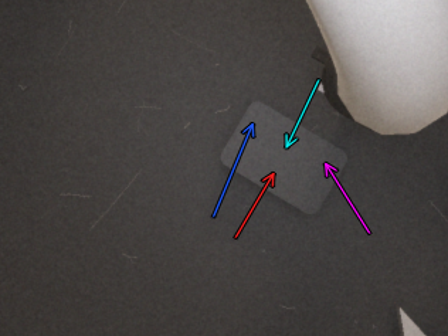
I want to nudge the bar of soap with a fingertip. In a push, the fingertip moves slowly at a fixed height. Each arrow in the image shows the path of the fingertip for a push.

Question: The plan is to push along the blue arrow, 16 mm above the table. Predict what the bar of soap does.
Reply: It slides, and turns clockwise by about 40° (seen from above).
